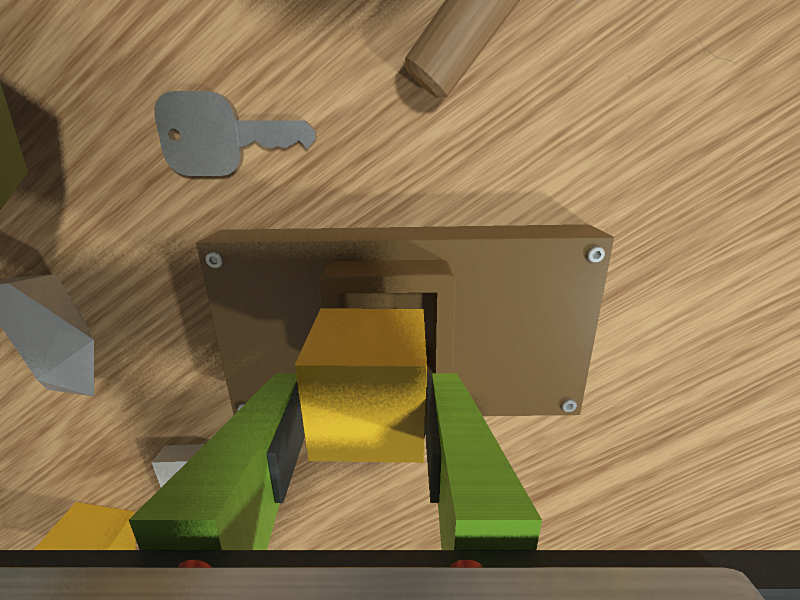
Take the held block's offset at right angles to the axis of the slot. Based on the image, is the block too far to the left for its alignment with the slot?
Yes
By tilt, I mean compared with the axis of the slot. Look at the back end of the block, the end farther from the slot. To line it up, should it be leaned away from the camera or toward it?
Toward it
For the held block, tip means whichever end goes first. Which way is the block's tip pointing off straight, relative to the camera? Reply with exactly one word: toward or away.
toward
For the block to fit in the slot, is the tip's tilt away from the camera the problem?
No
